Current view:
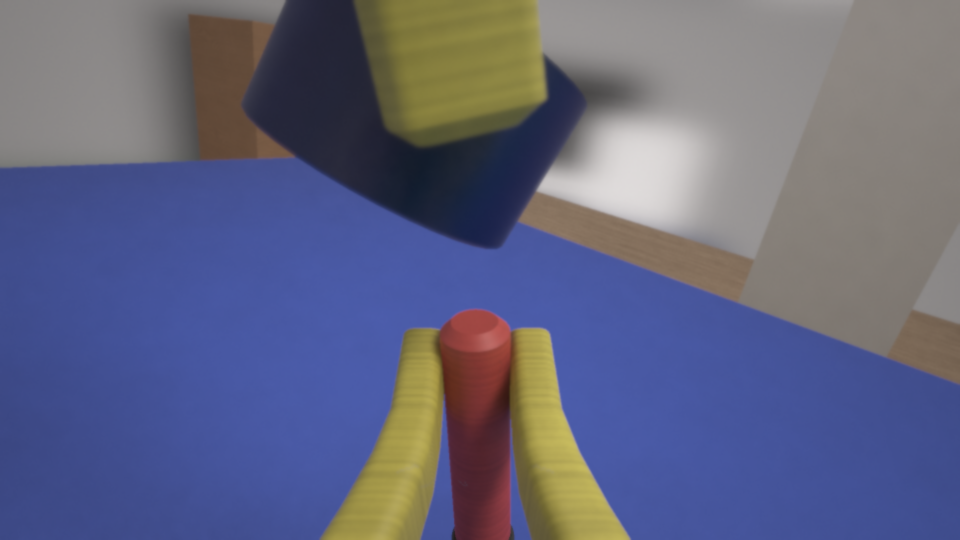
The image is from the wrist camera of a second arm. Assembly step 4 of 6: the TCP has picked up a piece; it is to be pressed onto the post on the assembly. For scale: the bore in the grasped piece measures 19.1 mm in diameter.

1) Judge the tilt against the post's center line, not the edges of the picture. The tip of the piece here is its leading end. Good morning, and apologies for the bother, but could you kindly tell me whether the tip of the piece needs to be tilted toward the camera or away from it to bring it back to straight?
Away
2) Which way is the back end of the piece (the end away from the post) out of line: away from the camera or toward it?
Away from the camera
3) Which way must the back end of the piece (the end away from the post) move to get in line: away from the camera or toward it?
Toward it
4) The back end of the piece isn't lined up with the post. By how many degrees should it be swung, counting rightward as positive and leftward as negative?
-33.2°
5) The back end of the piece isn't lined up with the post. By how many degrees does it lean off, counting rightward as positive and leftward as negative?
+33.2°
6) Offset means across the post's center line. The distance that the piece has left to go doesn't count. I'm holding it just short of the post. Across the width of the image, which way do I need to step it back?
To the right.
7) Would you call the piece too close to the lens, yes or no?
Yes
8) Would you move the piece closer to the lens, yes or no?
No
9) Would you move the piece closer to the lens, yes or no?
No
